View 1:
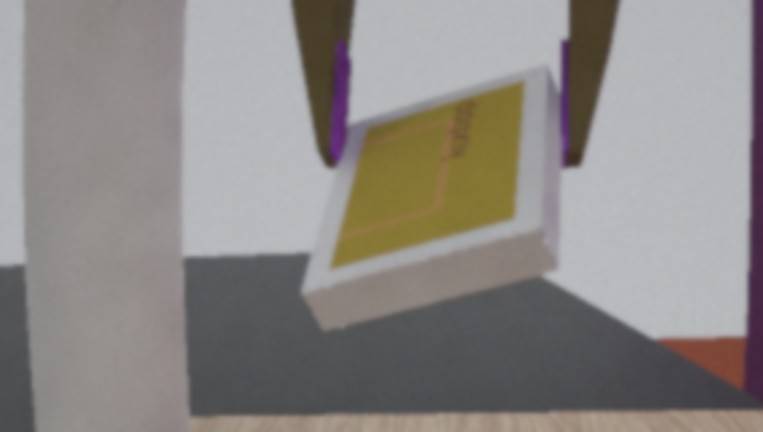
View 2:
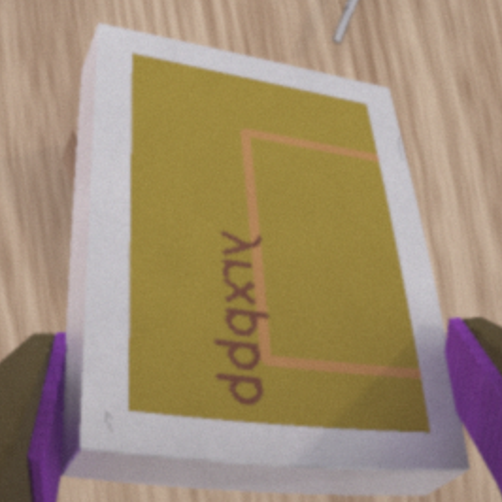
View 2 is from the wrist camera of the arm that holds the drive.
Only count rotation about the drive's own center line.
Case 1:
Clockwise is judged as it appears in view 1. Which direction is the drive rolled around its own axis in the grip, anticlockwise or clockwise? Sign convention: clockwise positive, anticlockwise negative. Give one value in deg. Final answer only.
-18
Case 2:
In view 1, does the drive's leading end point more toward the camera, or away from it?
toward
